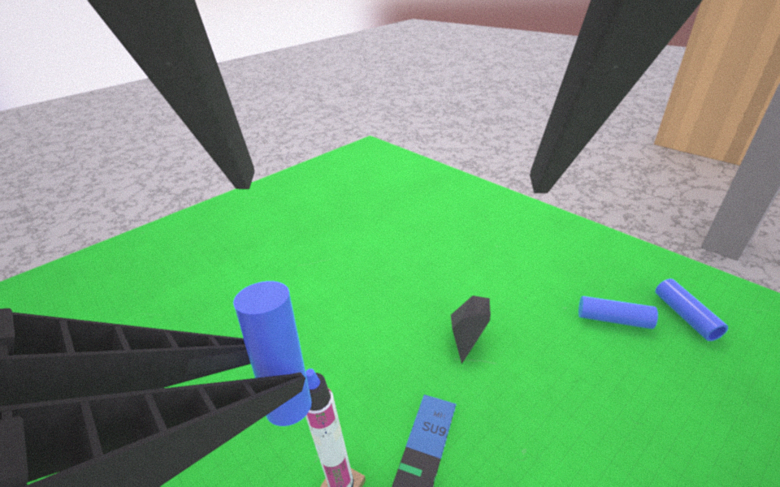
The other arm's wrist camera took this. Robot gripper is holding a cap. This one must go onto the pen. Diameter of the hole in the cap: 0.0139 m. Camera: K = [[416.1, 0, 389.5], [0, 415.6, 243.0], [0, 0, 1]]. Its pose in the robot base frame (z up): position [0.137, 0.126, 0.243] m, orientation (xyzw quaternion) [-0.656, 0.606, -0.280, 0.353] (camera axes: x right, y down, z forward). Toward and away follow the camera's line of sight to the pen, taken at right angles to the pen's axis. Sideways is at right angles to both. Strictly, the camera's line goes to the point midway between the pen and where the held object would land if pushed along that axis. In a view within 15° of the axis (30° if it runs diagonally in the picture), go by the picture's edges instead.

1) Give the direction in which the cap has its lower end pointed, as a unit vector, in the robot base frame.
[-0.12, 0.00, -0.99]

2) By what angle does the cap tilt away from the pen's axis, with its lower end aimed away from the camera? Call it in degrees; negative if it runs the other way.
-6

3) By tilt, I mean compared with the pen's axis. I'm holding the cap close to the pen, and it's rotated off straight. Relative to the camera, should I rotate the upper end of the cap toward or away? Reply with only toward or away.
toward

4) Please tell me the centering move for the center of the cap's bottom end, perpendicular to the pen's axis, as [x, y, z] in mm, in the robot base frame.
[21.3, -1.6, 0.0]

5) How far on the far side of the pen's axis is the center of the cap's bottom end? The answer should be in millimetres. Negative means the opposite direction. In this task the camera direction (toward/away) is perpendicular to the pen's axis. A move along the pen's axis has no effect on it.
-17.6

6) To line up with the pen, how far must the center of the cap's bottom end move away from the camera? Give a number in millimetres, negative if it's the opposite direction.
17.6

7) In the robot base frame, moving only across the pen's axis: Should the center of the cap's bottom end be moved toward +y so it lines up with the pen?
no

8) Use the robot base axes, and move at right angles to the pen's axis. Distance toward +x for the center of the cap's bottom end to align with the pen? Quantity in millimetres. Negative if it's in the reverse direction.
21.3

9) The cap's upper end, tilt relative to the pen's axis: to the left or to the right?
right

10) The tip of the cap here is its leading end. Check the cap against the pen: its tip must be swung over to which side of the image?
Right

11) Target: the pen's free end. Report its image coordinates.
[309, 372]

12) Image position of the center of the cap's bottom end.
[288, 406]

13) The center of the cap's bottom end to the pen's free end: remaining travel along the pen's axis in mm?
6.9 mm

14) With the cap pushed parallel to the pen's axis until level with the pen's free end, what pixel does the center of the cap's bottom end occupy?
[292, 416]

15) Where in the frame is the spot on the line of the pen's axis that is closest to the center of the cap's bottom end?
[307, 362]
